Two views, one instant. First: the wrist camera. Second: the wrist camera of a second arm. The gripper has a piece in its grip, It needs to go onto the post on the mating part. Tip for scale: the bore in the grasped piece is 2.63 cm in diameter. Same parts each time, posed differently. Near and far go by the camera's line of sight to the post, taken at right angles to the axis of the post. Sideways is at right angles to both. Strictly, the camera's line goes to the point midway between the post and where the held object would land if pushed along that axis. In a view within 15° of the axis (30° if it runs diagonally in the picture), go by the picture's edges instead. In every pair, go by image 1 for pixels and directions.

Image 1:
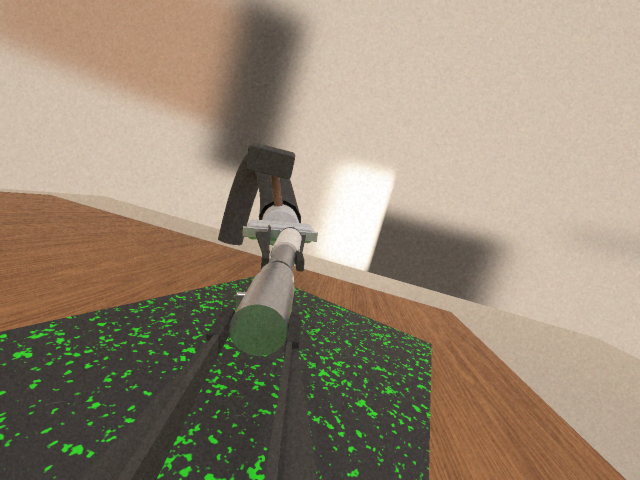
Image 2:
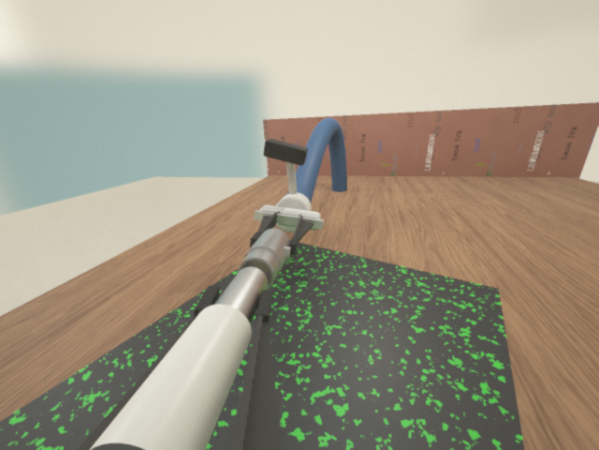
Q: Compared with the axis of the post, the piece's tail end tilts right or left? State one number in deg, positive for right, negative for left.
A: 0
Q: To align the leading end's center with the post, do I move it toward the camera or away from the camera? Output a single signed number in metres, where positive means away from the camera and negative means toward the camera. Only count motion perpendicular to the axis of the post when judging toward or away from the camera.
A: 0.0000

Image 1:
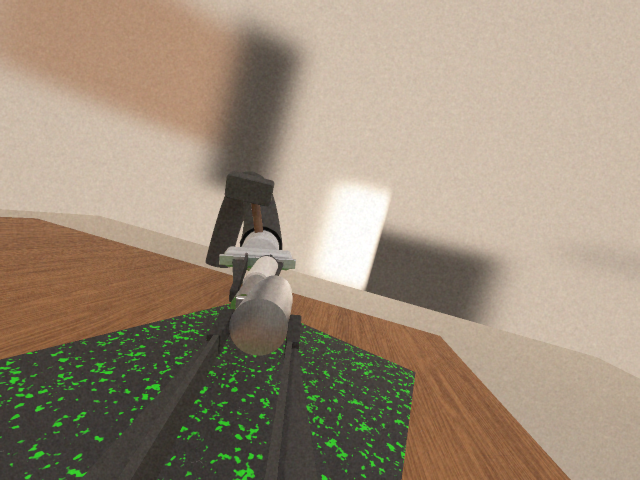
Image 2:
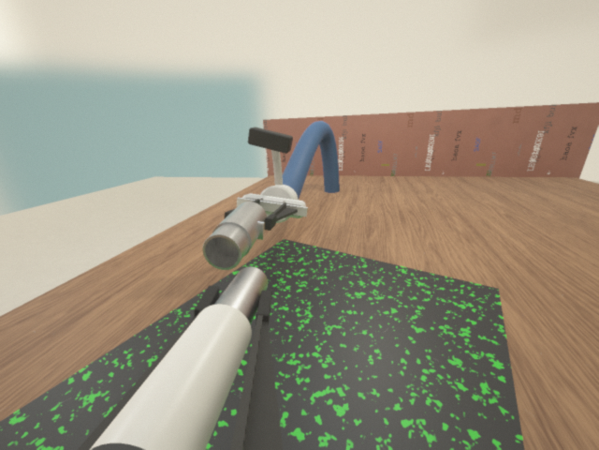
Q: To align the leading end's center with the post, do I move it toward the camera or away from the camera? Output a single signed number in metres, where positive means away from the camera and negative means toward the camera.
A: 0.0254

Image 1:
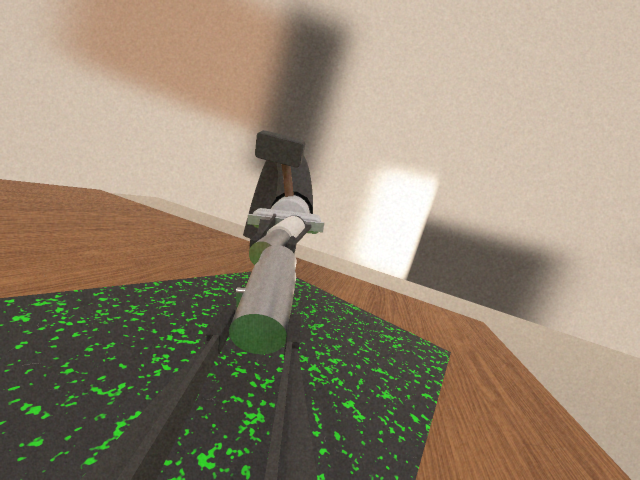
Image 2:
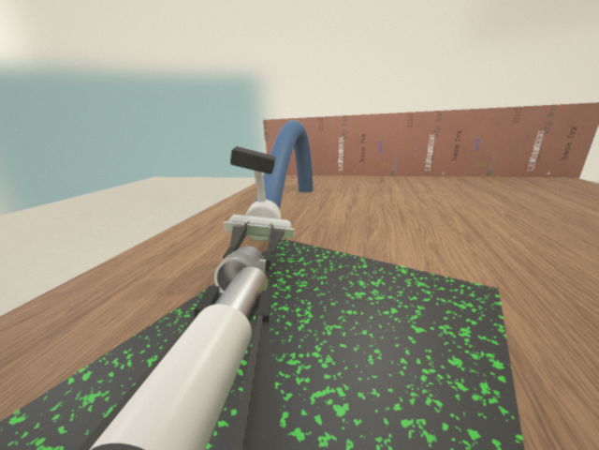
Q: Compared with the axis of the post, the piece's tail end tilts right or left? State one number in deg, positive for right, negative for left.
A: 6
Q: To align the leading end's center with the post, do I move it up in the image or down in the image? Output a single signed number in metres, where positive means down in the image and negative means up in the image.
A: -0.0029

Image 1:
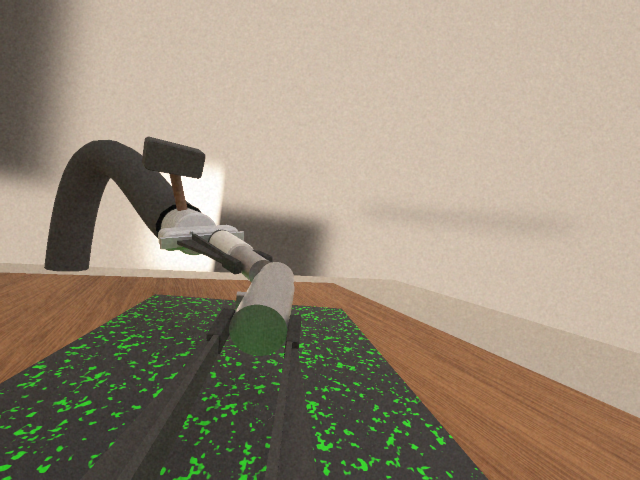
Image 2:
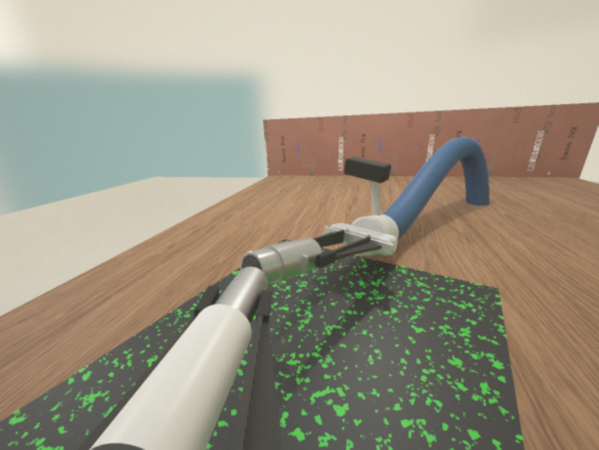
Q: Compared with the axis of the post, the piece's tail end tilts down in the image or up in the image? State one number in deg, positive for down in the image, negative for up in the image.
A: 23
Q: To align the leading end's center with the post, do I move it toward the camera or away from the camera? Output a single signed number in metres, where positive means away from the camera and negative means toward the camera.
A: -0.0041
